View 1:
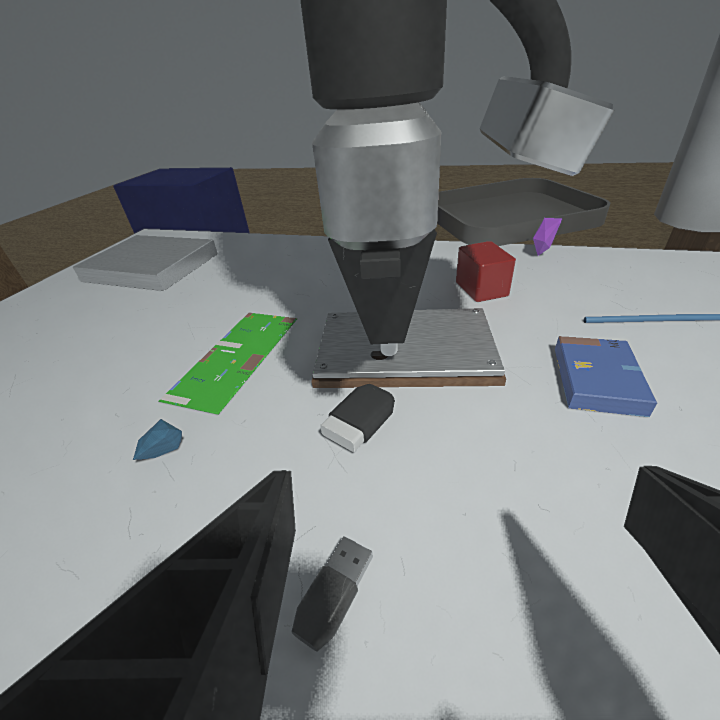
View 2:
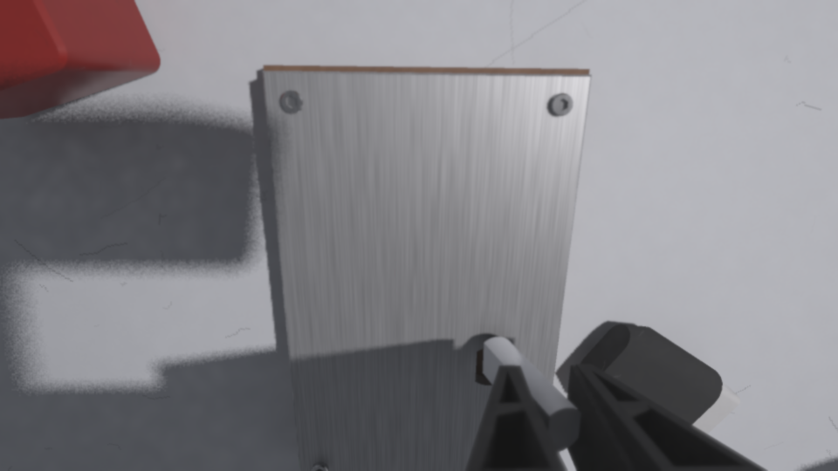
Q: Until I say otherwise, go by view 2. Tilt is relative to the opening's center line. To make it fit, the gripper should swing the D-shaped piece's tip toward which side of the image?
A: Right
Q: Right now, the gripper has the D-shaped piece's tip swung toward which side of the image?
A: Left
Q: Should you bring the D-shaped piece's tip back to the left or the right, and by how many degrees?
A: The right, 17.7°
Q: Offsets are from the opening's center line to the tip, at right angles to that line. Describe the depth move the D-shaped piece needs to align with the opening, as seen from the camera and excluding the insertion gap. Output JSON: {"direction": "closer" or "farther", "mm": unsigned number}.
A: {"direction": "farther", "mm": 5.1}
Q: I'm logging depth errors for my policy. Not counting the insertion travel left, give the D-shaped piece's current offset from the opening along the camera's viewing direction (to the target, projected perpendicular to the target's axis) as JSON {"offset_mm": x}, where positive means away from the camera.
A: {"offset_mm": -5.1}
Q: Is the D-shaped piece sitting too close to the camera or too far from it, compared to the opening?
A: Too close
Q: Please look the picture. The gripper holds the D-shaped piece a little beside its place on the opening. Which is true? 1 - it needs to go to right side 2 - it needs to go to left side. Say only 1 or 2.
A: 2
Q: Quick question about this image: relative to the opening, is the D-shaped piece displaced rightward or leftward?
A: It's displaced rightward.
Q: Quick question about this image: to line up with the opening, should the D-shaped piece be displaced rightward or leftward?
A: It should be displaced leftward.
